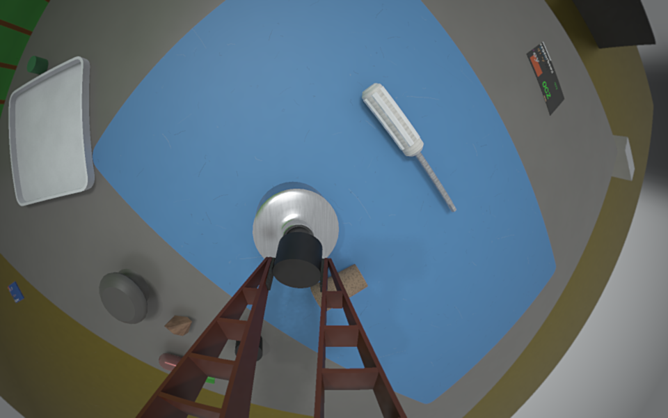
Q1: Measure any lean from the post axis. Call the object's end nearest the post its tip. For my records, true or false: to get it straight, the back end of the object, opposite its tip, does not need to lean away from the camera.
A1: True
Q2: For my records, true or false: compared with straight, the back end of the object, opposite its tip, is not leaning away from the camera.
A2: False
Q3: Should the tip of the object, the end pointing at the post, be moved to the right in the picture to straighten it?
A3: No
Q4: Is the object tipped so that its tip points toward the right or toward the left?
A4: Its tip points toward the right.
